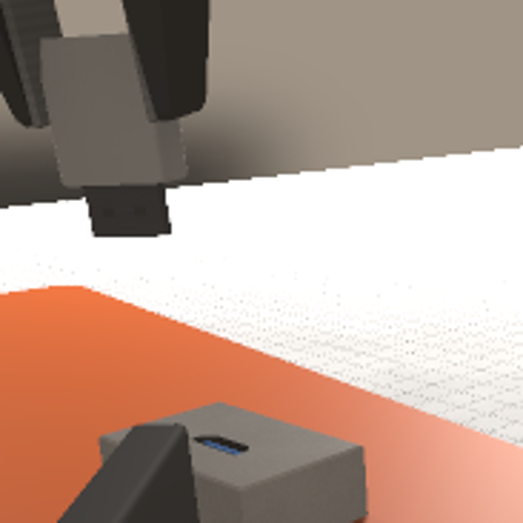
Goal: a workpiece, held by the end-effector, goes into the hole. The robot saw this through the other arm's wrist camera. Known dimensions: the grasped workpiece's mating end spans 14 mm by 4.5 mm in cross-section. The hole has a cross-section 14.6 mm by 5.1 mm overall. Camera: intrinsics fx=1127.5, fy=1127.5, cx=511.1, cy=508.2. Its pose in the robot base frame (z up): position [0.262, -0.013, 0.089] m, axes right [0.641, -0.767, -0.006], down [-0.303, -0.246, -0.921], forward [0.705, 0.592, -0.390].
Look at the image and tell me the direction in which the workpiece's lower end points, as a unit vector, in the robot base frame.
[0.02, -0.05, -1.00]

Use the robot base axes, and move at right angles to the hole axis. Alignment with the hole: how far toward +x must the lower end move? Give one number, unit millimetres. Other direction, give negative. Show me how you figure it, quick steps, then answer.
Move to the right ≈ 10.8 mm, along [0.84, -0.55, 0.00]
Move away from the viewer ≈ 5.7 mm, along [0.55, 0.84, 0.00]
x: 10.8 × 0.84 + 5.7 × 0.55 = 12.2 mm
Answer: 12.2

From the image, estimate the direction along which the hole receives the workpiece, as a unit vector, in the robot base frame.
[0.00, 0.00, -1.00]

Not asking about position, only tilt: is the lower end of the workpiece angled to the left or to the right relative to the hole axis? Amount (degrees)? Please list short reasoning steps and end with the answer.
Lower end at (135, 235)
30 mm back along its center line: (102, 50)
If it were straight, that would be at (110, 50)
The difference has a component of 8.3 px to the left
At about 6.37 px/mm, that's 8.3 / 6.37 = 1.3 mm
Its tail end leans asin(1.3 / 30) = 2° that way, so its lower end points to the right
Answer: right, 2°

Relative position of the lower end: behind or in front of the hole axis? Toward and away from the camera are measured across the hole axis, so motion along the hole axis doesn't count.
in front

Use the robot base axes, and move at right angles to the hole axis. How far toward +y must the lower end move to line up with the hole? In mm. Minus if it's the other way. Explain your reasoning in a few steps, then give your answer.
Move to the right ≈ 10.8 mm, along [0.84, -0.55, 0.00]
Move away from the viewer ≈ 5.7 mm, along [0.55, 0.84, 0.00]
y: 10.8 × -0.55 + 5.7 × 0.84 = -1.2 mm
Answer: -1.2

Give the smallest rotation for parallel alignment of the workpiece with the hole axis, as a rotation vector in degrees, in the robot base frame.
[3, 1, 0]

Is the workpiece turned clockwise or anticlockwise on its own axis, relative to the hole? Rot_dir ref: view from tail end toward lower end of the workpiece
anticlockwise

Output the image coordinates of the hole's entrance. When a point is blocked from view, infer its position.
(222, 444)

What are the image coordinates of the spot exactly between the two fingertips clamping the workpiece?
(114, 119)

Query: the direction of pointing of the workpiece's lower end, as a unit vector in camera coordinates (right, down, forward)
[0.06, 0.93, 0.37]

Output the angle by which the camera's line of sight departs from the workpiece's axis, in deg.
83°

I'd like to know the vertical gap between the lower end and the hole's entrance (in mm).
41.9 mm

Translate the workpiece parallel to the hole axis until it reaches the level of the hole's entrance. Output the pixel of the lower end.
(165, 459)
